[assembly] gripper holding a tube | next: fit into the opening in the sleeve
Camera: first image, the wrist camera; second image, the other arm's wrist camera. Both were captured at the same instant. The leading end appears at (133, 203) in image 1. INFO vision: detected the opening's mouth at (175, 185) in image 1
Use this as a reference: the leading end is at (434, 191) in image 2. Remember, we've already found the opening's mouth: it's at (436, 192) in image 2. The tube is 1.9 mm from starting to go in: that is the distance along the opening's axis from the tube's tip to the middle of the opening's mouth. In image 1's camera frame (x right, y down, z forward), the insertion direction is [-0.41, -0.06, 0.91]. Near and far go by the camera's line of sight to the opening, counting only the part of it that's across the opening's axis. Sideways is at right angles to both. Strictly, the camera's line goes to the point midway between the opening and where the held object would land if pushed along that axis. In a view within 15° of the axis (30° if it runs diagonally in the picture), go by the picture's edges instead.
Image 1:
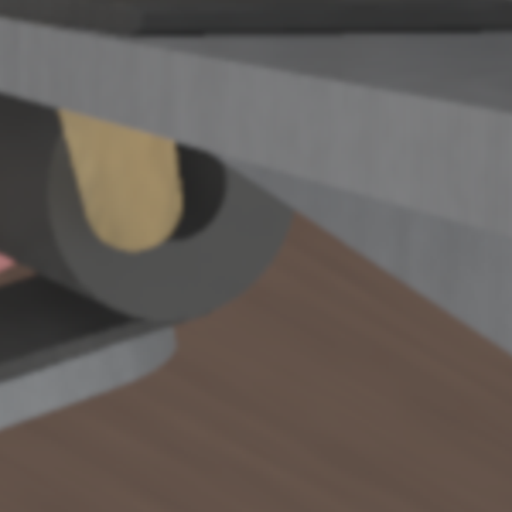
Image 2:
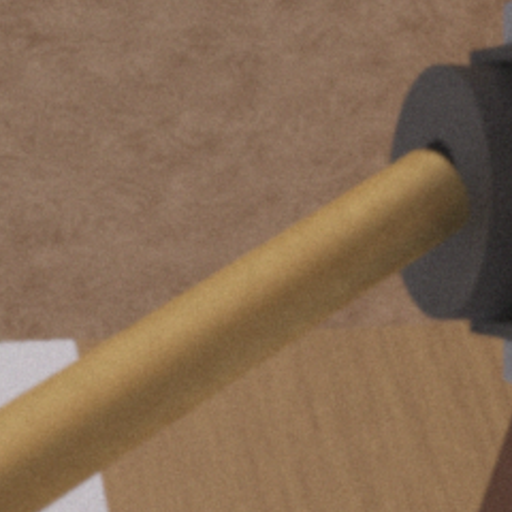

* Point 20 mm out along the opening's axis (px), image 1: (292, 226)
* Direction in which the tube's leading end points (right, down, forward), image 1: [0.01, 0.29, 0.96]
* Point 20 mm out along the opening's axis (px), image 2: (179, 192)
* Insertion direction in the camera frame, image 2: [0.88, 0.00, 0.48]
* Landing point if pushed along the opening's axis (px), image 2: (458, 191)
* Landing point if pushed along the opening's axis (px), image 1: (123, 199)
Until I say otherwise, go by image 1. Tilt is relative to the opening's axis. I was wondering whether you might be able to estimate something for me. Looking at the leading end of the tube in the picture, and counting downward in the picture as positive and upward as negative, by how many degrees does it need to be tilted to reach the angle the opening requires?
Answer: -11°
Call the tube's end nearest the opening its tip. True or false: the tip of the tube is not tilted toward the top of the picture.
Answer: True
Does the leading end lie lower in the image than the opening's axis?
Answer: Yes
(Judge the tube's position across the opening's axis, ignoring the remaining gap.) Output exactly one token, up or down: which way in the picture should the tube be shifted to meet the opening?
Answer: up
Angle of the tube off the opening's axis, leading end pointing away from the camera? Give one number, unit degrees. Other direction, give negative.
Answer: +30
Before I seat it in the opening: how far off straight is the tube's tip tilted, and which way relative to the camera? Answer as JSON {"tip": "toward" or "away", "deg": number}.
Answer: {"tip": "away", "deg": 30}
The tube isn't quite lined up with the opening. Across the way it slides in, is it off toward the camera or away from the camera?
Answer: toward
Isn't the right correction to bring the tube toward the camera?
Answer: No
